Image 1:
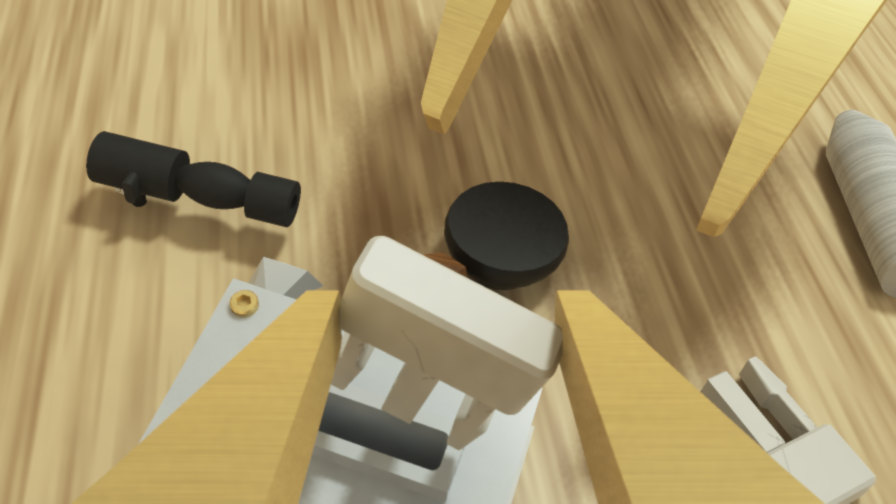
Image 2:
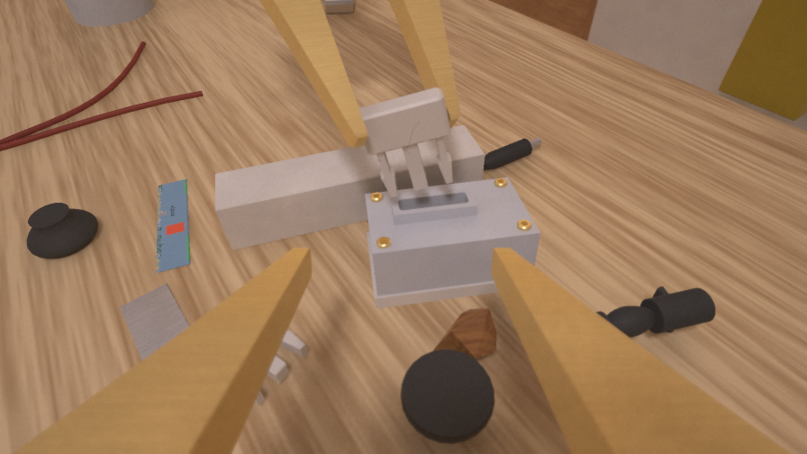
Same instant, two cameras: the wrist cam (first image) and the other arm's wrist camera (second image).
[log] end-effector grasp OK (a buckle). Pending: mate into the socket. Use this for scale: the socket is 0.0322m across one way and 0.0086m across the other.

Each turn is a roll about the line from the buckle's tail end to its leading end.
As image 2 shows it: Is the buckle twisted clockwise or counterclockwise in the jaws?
clockwise
